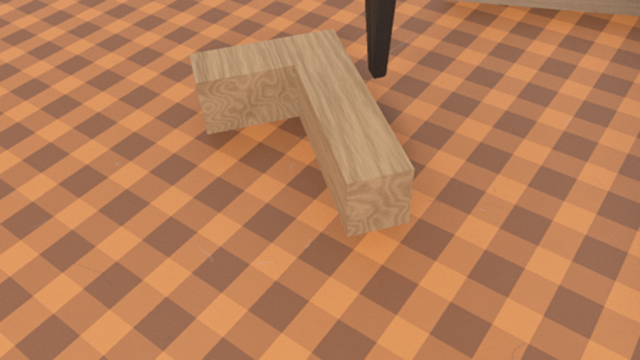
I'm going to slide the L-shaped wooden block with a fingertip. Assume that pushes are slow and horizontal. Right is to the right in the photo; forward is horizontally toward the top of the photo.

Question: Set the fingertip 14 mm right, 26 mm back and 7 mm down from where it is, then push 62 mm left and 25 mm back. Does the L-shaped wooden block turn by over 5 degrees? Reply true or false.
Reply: true
